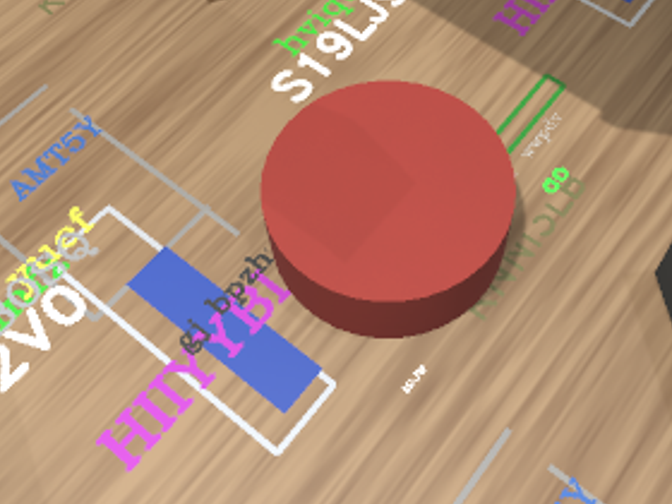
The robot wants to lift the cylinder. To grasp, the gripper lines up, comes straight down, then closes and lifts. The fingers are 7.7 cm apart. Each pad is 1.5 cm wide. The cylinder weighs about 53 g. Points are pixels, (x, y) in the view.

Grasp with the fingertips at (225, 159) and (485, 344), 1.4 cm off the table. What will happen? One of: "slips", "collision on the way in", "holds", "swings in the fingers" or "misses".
holds
